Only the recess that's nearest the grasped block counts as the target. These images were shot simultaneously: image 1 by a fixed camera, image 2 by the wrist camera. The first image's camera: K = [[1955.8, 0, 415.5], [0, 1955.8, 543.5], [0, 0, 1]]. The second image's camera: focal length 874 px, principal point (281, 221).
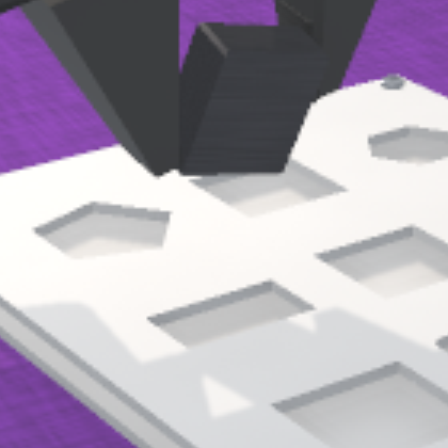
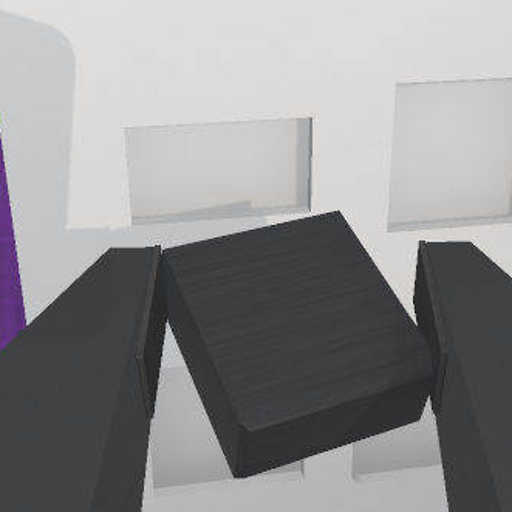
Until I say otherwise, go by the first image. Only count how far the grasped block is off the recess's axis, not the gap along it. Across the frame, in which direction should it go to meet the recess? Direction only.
right

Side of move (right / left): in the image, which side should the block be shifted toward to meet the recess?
Right

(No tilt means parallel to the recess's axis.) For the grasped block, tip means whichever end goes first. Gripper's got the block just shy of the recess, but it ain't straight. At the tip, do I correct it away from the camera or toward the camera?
Toward

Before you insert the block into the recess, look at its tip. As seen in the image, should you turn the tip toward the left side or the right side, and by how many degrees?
The right side, 21 degrees

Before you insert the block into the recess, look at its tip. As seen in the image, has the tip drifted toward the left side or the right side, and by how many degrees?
The left side, 21 degrees

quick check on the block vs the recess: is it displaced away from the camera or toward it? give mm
away from the camera, 0.7 mm

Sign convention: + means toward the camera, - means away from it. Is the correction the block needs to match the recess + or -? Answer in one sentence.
The correction is +.

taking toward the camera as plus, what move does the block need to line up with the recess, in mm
+0.7 mm
